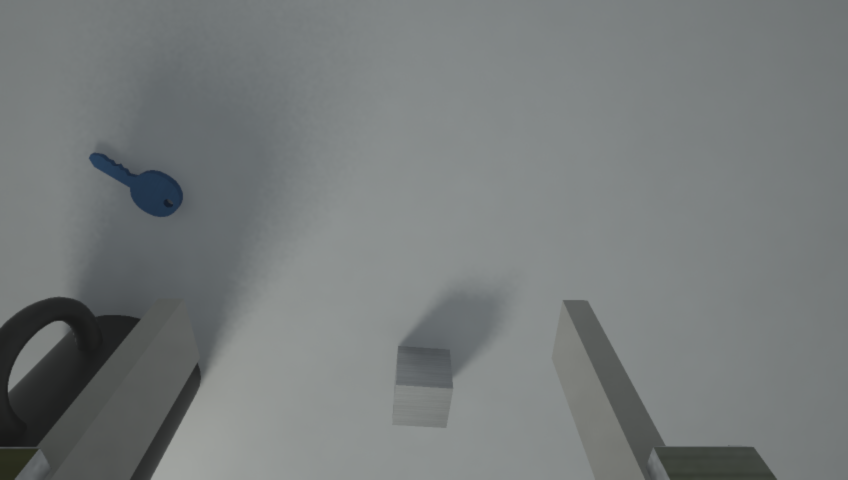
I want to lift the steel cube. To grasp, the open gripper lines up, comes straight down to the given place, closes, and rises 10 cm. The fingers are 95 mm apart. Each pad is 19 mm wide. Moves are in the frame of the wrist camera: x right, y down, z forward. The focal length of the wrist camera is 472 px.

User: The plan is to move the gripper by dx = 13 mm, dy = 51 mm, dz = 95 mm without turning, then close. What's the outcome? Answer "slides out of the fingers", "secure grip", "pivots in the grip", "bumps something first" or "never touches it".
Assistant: never touches it
